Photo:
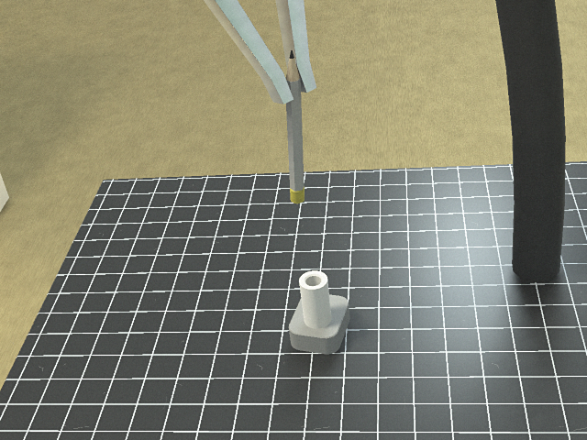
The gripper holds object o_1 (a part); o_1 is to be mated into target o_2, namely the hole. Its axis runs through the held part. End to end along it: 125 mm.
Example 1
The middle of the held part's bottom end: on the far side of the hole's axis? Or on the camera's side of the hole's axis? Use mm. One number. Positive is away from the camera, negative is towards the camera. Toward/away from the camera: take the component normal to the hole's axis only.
9.0
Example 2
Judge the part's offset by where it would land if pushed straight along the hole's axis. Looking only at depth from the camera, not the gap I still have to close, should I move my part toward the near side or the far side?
Toward the near side.
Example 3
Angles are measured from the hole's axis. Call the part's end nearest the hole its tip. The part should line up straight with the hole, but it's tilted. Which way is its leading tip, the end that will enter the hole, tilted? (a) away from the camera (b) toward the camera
a
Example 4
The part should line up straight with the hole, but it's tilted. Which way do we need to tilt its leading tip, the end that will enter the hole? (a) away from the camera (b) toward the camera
b
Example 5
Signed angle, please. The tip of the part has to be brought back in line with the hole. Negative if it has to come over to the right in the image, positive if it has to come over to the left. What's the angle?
-3.6°
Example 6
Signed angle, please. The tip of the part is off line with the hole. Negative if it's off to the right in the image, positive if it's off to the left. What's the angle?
3.6°
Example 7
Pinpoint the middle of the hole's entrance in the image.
(313, 280)
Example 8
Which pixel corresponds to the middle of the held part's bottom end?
(297, 200)
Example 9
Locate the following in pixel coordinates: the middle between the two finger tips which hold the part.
(294, 95)
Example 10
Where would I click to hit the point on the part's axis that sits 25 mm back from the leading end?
(296, 173)
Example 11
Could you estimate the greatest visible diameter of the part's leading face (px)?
12
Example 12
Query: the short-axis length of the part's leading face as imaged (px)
7
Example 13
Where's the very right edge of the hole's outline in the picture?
(321, 279)
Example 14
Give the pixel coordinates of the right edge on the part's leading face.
(303, 199)
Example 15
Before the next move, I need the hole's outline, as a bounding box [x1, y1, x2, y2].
[305, 274, 321, 285]
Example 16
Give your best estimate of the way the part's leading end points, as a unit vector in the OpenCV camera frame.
[0.03, 0.76, 0.65]
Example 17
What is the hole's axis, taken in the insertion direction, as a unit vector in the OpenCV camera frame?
[0.10, 0.81, 0.58]
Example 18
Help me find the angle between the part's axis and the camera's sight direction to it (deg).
50.9
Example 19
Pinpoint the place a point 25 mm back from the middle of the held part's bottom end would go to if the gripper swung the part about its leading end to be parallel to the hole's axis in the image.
(294, 171)
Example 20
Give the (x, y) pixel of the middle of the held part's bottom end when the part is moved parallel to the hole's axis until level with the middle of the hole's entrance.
(306, 273)
